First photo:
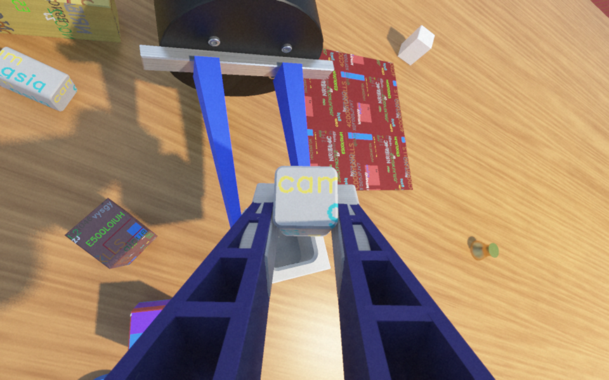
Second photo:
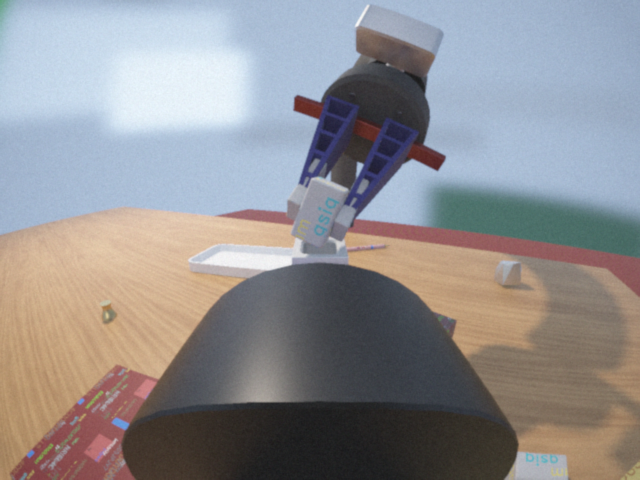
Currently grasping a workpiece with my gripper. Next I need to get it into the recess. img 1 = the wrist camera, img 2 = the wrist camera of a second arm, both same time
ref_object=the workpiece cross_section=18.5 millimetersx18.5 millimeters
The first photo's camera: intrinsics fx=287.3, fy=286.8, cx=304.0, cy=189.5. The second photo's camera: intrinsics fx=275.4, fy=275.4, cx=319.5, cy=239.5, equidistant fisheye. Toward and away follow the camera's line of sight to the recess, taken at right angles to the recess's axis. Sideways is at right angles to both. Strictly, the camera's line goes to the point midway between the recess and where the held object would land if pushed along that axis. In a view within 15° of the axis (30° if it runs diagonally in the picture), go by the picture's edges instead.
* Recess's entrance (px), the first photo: (289, 238)
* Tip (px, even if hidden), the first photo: (305, 212)
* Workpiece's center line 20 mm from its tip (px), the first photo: (305, 203)
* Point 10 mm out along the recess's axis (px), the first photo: (297, 235)
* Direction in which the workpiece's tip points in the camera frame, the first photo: [0.00, 0.23, 0.97]
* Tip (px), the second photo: (309, 237)
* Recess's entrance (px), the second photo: (320, 246)
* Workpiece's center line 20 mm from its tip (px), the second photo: (323, 203)
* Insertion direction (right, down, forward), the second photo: [0.00, 0.94, 0.35]
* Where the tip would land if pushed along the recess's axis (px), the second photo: (309, 252)
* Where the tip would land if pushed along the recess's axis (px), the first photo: (298, 217)

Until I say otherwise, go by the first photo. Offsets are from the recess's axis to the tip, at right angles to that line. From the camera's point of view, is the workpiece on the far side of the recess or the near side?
The far side

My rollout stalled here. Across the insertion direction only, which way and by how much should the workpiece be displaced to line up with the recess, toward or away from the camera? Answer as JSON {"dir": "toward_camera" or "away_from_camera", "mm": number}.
{"dir": "toward_camera", "mm": 8}

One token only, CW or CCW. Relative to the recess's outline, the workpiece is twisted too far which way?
CW

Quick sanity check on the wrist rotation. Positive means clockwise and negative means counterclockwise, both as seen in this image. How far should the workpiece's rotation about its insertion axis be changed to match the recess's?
-14°

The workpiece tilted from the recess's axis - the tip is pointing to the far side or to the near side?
Far side

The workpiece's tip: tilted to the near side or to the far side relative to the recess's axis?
Far side
